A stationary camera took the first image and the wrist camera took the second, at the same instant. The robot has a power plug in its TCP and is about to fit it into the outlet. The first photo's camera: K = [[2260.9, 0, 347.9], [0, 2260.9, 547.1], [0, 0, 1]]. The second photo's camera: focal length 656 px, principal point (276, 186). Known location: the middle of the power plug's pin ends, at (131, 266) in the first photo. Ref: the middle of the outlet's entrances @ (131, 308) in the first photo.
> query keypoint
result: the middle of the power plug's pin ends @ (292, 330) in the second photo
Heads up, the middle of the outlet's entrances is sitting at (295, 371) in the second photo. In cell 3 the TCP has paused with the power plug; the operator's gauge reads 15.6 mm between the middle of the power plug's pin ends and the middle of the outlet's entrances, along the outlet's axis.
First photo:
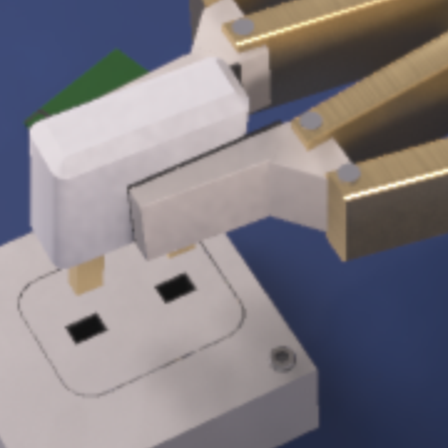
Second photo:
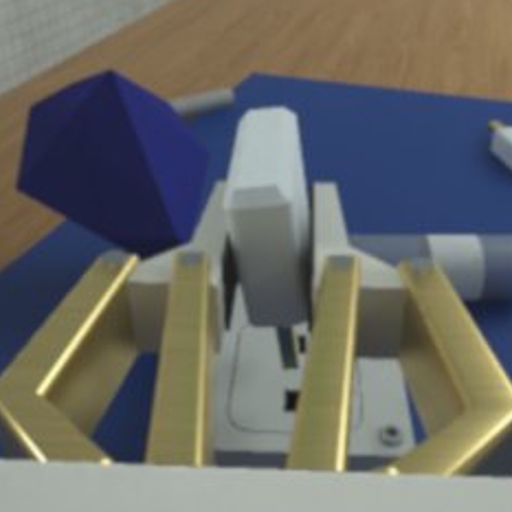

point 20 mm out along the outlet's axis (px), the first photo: (122, 252)
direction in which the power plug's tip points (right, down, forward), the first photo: [-0.12, 0.42, 0.90]
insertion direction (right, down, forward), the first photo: [0.00, 0.49, 0.87]
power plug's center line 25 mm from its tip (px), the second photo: (280, 256)
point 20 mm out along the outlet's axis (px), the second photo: (296, 314)
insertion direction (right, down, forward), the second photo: [0.01, 0.88, 0.47]
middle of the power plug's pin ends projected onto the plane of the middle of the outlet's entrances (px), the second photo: (292, 374)
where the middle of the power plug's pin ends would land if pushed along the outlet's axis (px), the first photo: (138, 309)
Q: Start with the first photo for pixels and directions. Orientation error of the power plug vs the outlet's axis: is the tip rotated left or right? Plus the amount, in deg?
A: 6° left
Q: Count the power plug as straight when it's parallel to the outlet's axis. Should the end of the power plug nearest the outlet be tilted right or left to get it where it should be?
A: right
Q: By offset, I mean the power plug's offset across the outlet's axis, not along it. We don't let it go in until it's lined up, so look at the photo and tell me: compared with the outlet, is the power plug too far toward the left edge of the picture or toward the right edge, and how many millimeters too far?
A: Toward the right edge, 1.5 mm
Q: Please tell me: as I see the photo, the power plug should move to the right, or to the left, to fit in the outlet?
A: To the left
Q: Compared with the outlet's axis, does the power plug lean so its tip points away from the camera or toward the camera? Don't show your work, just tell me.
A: away
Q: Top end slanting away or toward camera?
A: toward
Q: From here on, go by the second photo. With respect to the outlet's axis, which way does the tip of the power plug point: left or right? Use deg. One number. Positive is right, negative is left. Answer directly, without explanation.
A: +7
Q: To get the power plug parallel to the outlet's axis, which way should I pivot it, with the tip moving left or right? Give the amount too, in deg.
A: 7° left
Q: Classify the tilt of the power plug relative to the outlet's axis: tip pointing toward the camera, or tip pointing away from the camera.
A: away
